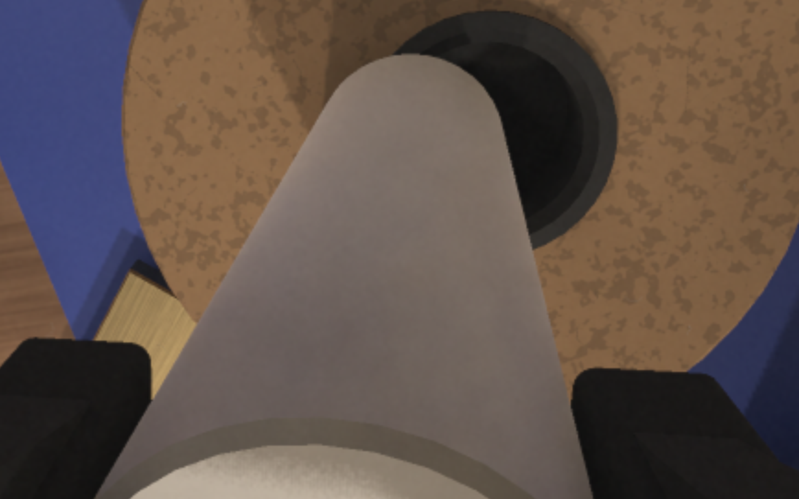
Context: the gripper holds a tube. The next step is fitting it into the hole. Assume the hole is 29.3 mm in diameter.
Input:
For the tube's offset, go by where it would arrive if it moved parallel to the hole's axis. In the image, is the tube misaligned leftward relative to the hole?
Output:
Yes

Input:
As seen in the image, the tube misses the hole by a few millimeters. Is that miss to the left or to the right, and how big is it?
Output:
To the left, 12 mm

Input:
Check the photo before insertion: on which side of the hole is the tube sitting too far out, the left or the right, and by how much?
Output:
The left, 12 mm

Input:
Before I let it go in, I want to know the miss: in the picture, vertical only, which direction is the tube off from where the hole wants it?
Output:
Down
